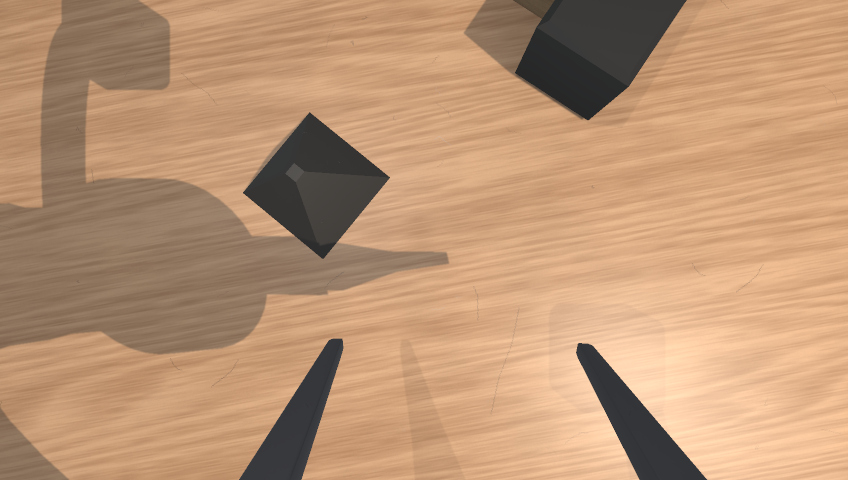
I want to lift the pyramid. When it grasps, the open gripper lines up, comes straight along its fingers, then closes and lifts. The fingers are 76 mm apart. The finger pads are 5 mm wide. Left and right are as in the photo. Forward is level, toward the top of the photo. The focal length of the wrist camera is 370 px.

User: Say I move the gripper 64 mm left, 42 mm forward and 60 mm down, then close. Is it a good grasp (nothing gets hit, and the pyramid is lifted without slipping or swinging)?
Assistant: No
